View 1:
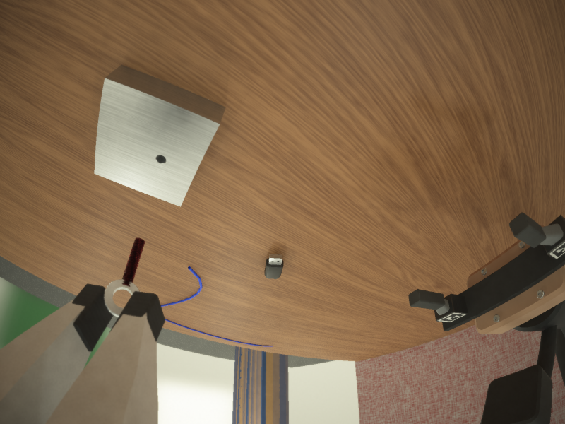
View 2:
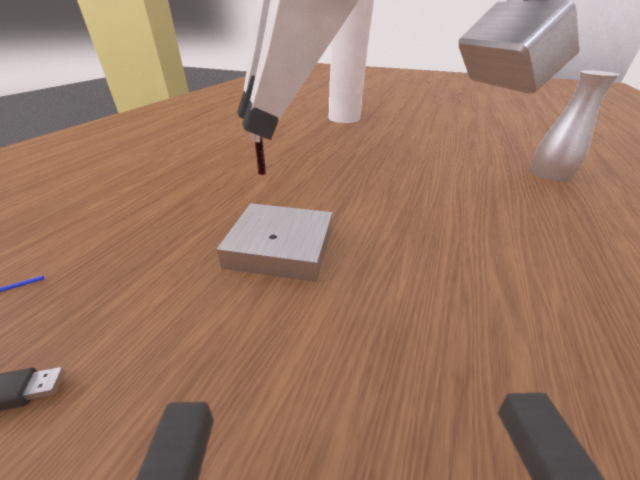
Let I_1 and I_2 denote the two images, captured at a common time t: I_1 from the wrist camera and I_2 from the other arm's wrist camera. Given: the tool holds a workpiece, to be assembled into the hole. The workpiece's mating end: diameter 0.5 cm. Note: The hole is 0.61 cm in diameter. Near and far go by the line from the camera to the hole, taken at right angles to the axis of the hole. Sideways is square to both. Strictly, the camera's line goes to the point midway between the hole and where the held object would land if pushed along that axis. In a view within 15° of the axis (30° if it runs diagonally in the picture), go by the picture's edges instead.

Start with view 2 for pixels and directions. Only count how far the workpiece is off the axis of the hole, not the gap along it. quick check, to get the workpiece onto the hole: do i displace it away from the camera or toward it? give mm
away from the camera, 5.3 mm
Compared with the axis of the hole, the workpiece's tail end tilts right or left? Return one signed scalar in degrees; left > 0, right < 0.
0
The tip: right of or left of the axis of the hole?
Left
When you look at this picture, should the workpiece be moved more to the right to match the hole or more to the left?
right
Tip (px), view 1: (140, 240)
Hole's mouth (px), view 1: (160, 159)
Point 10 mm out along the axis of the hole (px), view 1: (155, 171)
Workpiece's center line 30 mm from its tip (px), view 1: (121, 303)
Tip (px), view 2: (262, 173)
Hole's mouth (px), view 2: (273, 236)
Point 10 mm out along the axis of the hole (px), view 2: (271, 225)
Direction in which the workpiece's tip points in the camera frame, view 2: [-0.01, 0.80, 0.60]
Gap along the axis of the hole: 52.0 mm
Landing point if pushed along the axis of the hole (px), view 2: (269, 241)
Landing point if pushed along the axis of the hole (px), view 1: (170, 163)
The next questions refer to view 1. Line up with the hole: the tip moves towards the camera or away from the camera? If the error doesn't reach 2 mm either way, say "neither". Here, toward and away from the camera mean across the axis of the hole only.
neither
